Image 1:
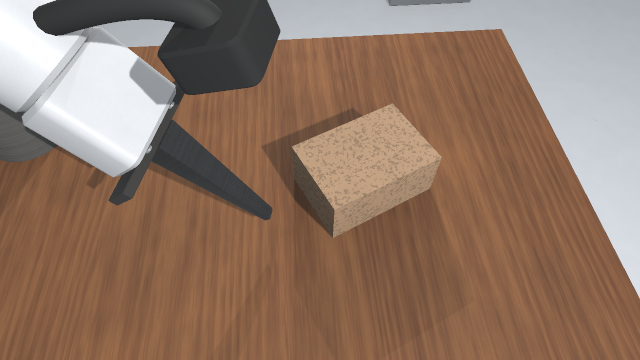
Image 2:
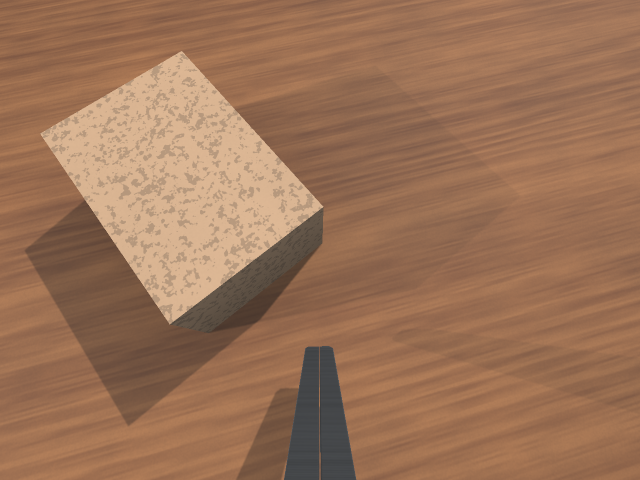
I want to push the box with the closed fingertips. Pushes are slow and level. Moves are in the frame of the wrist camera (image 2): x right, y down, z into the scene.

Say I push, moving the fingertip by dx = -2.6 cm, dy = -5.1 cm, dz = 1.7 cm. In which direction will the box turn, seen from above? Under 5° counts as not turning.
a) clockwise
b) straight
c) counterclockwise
c
